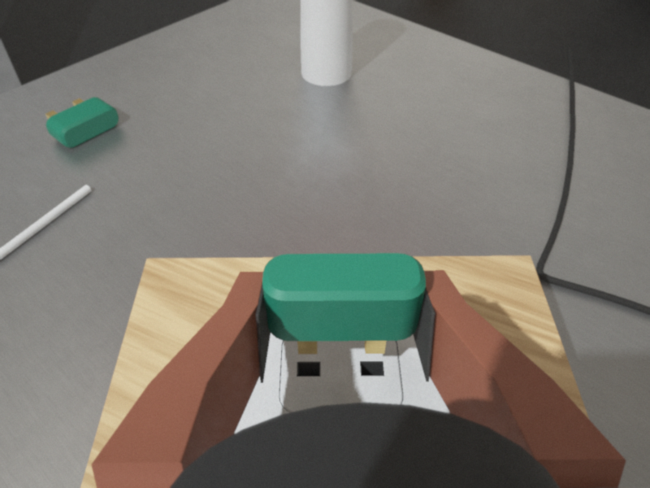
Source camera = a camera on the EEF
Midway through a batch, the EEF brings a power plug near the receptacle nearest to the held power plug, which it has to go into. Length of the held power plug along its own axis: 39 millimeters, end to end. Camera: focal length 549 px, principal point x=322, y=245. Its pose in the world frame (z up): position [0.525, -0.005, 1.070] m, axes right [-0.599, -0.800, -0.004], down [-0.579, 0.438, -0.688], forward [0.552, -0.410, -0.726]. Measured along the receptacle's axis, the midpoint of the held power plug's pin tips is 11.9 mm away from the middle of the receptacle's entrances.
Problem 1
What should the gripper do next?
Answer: It's lined up and straight, so slide it straight in.
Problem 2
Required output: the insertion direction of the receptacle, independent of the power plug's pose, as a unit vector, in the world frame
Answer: [0.00, 0.00, -1.00]
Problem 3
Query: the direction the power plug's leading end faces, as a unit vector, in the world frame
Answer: [0.00, 0.00, -1.00]
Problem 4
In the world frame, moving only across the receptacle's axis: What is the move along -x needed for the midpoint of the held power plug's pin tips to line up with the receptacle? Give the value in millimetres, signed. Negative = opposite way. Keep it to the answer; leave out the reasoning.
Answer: 0.0
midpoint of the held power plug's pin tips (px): x=341, y=349
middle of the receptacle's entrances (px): x=340, y=368
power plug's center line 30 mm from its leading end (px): x=343, y=293
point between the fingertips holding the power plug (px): x=341, y=302
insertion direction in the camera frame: [0.00, 0.69, 0.73]
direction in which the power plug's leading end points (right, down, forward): [0.00, 0.69, 0.73]
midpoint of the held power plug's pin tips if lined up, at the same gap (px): x=341, y=349
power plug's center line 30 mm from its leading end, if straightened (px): x=343, y=293
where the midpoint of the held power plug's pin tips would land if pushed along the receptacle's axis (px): x=340, y=368
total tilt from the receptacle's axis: 0.1°
